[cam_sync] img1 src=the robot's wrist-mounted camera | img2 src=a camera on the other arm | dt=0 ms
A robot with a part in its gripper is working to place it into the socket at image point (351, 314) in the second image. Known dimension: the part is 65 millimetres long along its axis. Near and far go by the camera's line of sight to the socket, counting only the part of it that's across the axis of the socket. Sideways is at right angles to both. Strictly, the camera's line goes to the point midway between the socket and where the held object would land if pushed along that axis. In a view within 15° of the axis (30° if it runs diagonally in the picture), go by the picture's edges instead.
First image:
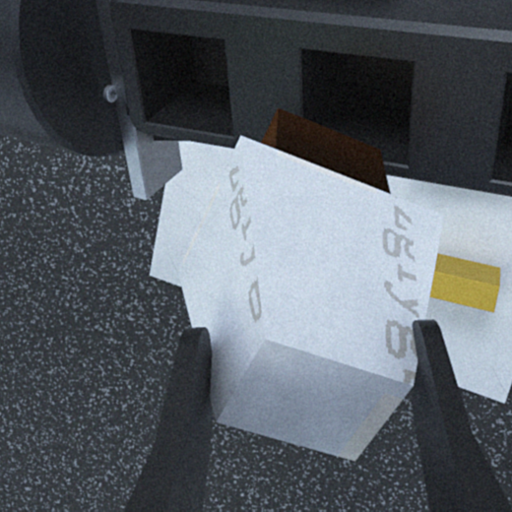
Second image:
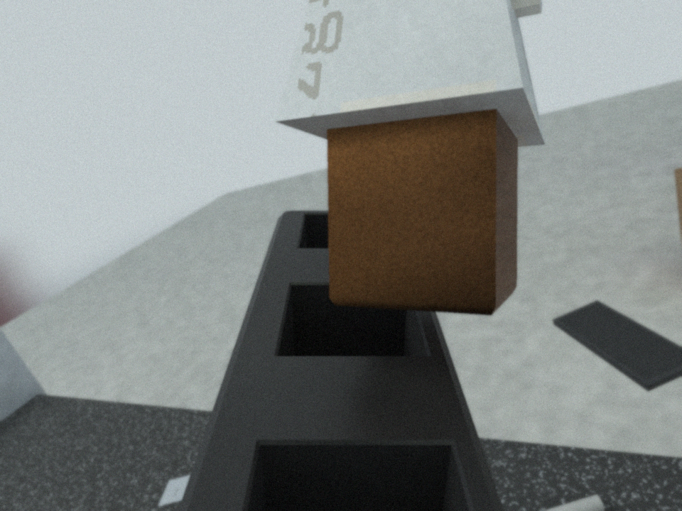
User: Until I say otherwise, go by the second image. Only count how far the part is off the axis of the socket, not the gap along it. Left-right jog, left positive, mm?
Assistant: 13.9 mm
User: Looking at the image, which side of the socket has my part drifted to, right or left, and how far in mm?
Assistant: Right, 13.9 mm
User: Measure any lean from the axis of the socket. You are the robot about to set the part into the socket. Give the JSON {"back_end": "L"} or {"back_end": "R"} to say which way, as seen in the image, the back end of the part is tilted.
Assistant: {"back_end": "L"}
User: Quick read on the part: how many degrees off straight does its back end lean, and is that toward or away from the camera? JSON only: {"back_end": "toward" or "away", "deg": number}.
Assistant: {"back_end": "away", "deg": 22}
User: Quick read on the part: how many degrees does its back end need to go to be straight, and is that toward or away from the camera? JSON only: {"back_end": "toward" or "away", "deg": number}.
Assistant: {"back_end": "toward", "deg": 22}
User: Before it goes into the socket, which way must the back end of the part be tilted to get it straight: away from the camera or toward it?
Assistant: The back end must be tilted 22° toward the camera.
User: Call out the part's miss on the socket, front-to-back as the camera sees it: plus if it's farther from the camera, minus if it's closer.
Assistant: -7.2 mm
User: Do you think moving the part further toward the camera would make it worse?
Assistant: Yes
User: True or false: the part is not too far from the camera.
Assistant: True
